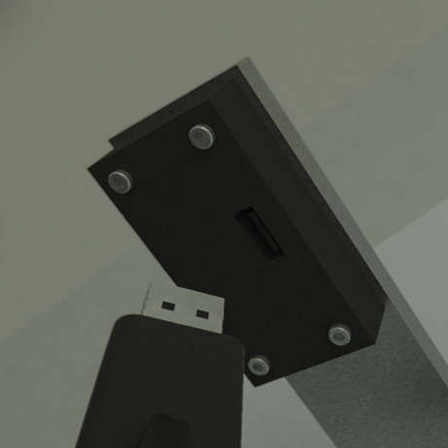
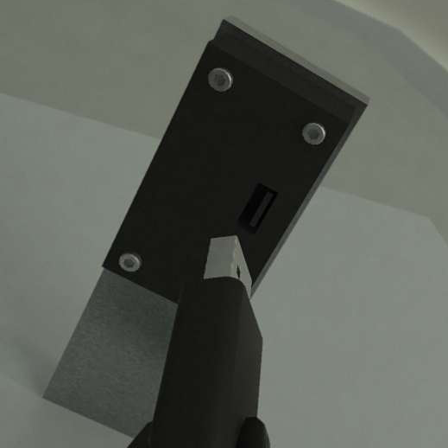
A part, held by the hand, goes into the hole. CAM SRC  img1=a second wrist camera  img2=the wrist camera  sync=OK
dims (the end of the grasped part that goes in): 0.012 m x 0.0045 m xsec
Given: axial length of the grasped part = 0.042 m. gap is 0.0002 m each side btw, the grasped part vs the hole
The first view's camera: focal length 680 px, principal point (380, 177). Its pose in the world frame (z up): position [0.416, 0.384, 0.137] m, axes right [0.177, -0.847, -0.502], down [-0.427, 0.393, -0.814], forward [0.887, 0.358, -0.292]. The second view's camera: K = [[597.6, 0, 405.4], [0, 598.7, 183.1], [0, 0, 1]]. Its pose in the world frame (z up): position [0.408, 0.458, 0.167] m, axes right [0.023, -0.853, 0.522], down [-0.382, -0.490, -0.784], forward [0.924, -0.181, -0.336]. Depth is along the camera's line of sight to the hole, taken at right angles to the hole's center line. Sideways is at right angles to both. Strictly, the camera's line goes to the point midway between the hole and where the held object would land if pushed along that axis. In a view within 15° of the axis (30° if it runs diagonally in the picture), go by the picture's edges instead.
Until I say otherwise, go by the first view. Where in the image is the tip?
(184, 299)
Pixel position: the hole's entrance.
(259, 235)
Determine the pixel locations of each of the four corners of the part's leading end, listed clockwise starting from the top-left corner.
(151, 278), (225, 297), (216, 319), (143, 301)
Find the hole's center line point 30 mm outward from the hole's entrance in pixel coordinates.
(197, 327)
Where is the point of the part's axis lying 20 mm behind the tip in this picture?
(169, 387)
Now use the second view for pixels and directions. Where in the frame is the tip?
(232, 259)
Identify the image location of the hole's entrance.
(256, 209)
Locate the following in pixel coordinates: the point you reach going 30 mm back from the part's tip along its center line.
(209, 417)
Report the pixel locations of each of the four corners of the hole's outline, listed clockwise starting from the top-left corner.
(258, 182), (278, 193), (254, 235), (234, 225)
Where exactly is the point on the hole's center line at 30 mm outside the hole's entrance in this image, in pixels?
(214, 279)
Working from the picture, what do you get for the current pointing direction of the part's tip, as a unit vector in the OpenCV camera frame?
[-0.12, -0.63, 0.77]
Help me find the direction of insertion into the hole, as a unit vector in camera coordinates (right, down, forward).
[0.02, -0.38, 0.92]
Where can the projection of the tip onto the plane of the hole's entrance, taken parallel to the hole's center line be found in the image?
(270, 193)
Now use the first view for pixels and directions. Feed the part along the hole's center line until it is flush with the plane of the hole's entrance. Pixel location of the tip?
(248, 212)
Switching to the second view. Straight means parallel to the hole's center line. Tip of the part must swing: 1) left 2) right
2
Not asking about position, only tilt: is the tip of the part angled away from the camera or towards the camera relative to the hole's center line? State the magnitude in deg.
Towards, 10 degrees
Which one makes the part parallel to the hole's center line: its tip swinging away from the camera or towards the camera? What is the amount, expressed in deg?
Away, 10 degrees
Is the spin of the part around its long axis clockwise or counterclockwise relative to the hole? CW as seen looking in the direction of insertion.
Counterclockwise
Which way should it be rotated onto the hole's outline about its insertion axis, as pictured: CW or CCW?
CW
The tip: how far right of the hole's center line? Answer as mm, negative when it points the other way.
1
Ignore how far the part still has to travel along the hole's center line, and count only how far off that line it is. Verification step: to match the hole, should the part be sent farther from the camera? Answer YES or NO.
YES
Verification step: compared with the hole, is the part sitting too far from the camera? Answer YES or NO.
NO
